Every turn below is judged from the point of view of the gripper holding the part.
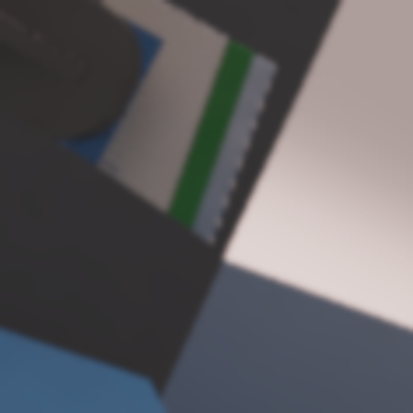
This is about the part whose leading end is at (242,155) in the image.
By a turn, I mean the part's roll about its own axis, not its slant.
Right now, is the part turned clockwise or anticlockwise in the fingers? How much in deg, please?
Clockwise, 16 degrees
